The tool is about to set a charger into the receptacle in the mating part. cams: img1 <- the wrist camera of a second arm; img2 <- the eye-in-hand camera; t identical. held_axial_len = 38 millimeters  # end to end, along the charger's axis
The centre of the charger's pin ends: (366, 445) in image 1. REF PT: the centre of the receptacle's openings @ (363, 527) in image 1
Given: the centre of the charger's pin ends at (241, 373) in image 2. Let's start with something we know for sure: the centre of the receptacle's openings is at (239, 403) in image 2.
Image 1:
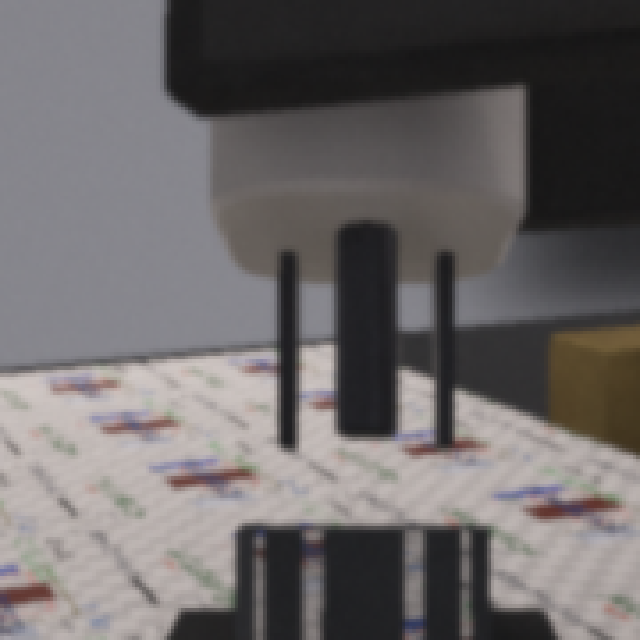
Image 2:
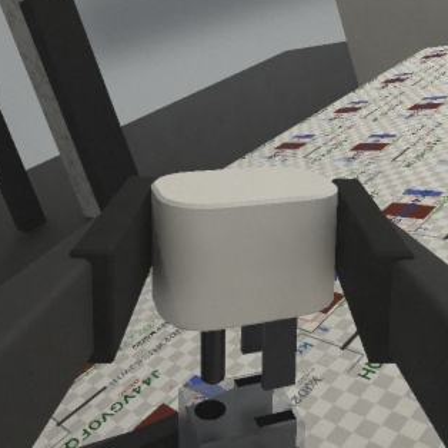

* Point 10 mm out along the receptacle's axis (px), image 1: (363, 398)
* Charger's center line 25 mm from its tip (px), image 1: (367, 132)
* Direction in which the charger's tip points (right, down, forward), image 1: [0.00, 1.00, -0.10]
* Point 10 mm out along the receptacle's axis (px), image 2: (239, 355)
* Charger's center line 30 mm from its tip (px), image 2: (244, 223)
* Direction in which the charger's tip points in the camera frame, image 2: [-0.02, 0.99, 0.13]
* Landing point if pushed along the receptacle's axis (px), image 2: (241, 403)
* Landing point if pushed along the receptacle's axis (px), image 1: (366, 527)
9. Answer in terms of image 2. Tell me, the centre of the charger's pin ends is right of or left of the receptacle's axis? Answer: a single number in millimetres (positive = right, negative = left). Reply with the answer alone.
0
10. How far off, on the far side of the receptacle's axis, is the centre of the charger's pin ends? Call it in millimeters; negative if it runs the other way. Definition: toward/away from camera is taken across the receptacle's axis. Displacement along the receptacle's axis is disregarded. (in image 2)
0
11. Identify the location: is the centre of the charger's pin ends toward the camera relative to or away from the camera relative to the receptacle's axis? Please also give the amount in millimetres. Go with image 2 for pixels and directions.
0 mm
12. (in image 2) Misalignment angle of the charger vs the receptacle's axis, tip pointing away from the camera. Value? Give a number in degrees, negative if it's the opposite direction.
0
